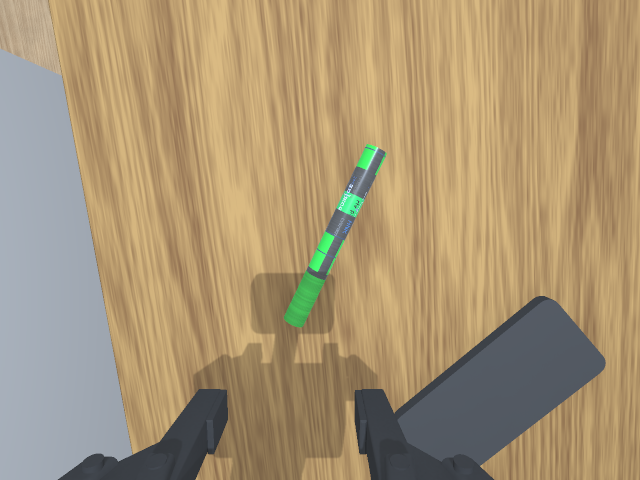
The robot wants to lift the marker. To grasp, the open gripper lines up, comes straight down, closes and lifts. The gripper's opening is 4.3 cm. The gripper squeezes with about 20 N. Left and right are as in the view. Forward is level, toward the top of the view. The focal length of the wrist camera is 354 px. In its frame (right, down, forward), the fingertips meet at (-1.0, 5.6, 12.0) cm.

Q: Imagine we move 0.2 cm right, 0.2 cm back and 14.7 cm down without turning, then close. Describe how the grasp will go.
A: It's held firmly, and lifts cleanly.

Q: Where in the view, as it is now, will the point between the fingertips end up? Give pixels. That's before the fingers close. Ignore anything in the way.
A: (310, 289)

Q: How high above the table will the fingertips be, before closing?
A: 0.6 cm

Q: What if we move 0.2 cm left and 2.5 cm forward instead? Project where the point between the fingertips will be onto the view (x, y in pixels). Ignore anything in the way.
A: (285, 334)

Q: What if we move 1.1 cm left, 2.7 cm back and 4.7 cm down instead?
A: (276, 397)

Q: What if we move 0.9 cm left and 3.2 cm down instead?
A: (275, 359)

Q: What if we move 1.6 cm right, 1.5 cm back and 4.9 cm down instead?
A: (332, 372)

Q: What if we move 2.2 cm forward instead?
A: (290, 342)

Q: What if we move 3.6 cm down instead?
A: (297, 355)

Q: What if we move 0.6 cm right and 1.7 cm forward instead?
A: (309, 357)

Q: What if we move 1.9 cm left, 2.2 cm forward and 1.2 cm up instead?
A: (221, 359)
